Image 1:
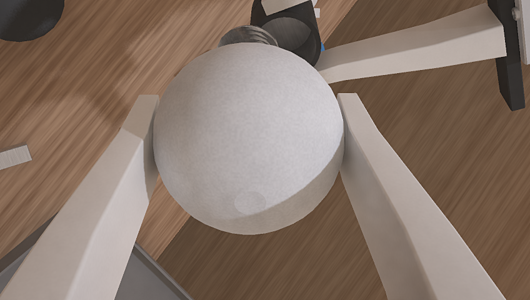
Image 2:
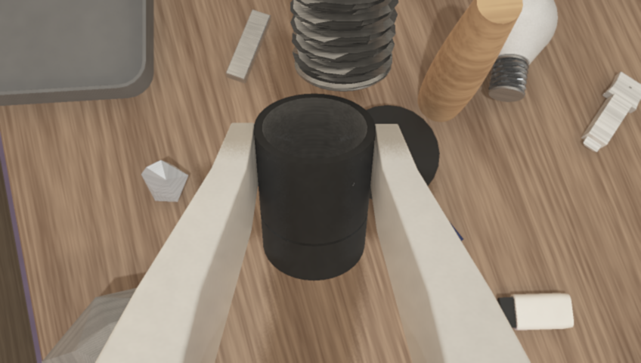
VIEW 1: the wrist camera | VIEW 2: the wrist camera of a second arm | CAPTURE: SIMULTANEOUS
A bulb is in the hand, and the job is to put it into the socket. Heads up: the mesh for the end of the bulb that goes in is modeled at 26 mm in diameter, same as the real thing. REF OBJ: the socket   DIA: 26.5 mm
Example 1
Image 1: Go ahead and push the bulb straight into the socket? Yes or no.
No. Tilt the bulb's tail end 2.7 degrees to the left, pivoting on its leading end. Shift the bulb 1.49 cm to the right and 0.13 cm further from the camera. Then push it straight in.
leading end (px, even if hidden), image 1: (248, 54)
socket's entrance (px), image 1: (284, 48)
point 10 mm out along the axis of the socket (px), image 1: (285, 58)
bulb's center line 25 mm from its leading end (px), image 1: (248, 84)
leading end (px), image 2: (342, 65)
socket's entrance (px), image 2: (314, 125)
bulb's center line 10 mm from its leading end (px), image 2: (343, 30)
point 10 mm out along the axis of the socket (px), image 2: (315, 91)
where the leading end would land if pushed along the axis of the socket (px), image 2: (341, 98)
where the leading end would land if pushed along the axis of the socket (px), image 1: (249, 44)
